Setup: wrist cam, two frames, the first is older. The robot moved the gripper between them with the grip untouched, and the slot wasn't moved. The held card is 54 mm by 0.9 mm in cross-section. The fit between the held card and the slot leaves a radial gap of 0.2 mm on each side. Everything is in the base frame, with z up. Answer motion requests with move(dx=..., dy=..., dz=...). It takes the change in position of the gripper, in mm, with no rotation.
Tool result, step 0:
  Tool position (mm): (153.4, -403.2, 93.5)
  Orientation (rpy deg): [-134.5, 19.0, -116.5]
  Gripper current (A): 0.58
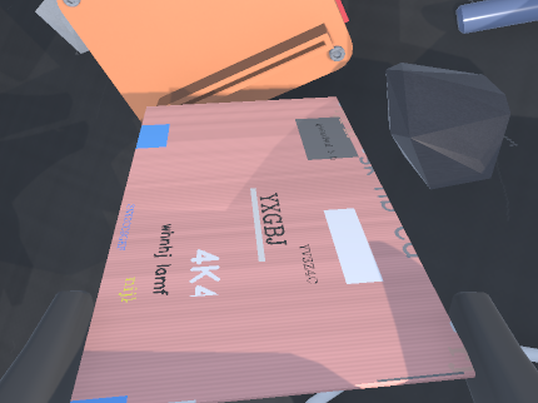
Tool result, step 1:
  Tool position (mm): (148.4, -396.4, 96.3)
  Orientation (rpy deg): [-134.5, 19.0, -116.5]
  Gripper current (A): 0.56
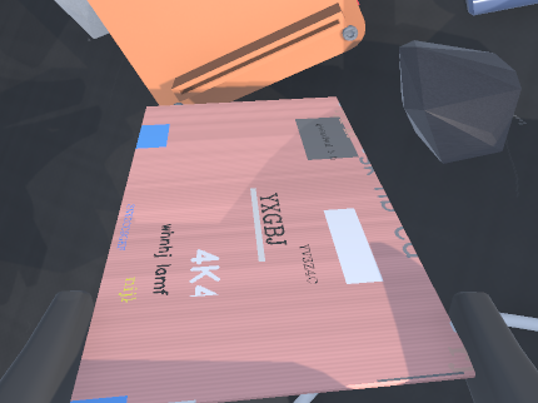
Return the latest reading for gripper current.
0.56 A
